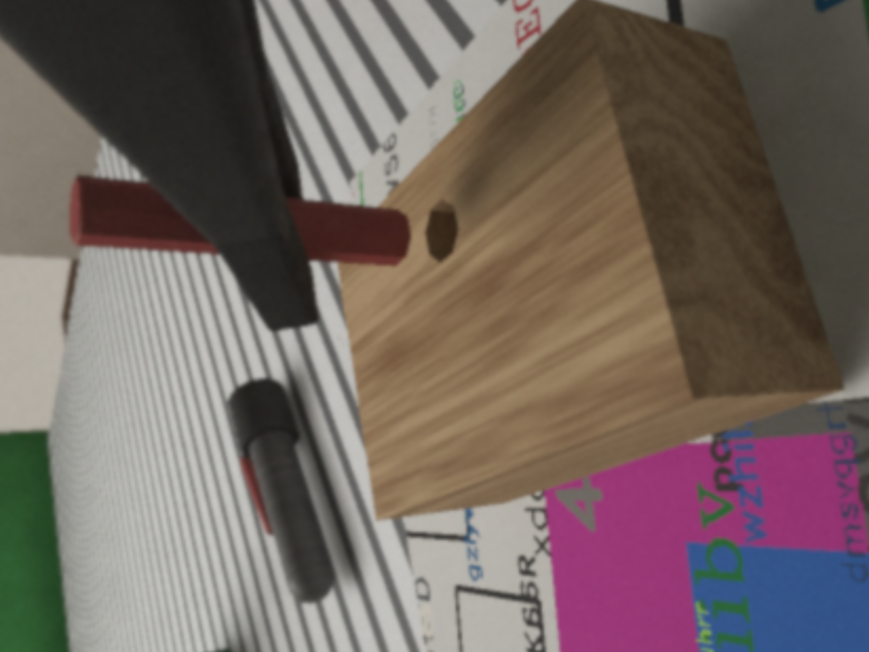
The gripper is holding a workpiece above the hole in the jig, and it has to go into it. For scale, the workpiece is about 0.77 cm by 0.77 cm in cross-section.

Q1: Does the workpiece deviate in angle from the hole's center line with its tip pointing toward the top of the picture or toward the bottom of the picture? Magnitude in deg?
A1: 0°

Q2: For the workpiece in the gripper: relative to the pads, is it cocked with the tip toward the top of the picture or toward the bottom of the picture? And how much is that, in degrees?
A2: 0°
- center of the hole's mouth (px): (441, 231)
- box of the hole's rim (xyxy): [425, 200, 458, 261]
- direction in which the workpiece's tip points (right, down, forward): [0.83, 0.02, 0.56]
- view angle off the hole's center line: 58°
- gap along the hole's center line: 7 mm
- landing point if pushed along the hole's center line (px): (440, 241)
